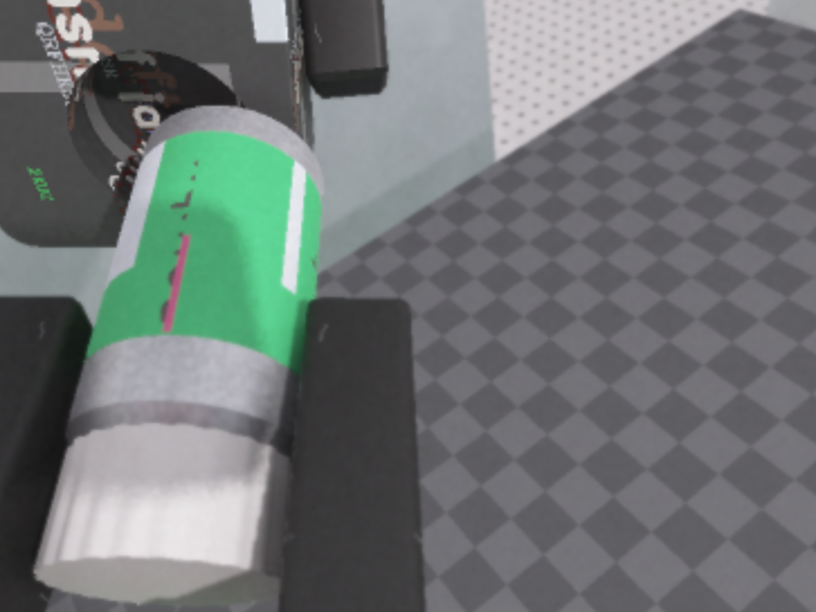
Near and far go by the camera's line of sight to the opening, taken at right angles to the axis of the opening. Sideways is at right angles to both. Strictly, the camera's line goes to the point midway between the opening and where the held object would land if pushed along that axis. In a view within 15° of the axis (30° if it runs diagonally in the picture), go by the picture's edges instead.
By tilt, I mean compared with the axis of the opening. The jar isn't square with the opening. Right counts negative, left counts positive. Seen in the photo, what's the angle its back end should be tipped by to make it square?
4°

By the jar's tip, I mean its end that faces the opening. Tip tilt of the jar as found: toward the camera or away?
As found, the tip is tilted 9° toward the camera.

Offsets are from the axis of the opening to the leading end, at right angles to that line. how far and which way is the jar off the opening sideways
10.3 mm right

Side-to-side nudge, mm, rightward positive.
-10.3 mm
